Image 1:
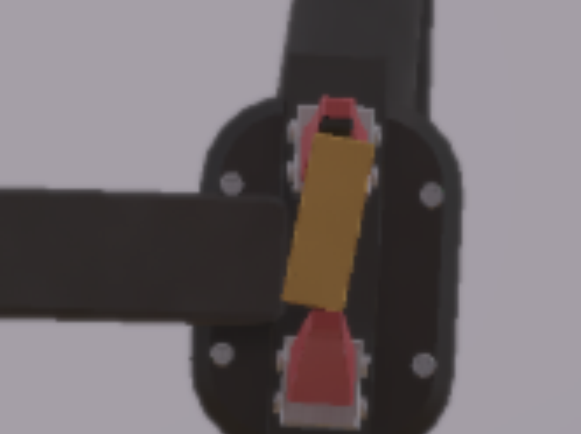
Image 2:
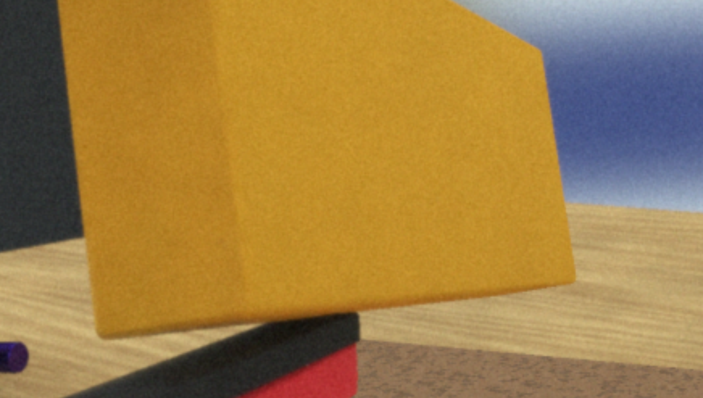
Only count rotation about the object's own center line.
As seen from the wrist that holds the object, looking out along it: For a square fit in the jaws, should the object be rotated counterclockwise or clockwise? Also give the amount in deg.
clockwise, 7.9 deg
